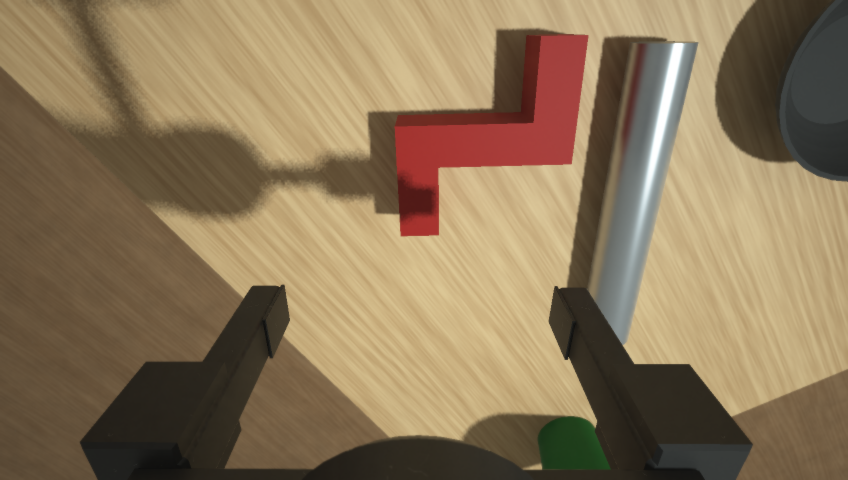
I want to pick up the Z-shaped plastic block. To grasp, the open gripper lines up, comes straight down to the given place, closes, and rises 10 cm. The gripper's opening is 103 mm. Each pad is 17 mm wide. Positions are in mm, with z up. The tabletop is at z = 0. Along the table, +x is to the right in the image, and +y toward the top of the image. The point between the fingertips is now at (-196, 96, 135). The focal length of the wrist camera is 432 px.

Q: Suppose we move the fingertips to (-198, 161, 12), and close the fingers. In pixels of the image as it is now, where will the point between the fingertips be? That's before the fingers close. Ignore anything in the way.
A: (416, 89)

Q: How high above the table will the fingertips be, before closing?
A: 12 mm

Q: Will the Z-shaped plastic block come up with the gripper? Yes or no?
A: No

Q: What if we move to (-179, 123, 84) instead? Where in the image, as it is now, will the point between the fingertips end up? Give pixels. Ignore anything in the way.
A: (454, 193)

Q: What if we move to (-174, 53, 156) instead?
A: (475, 425)
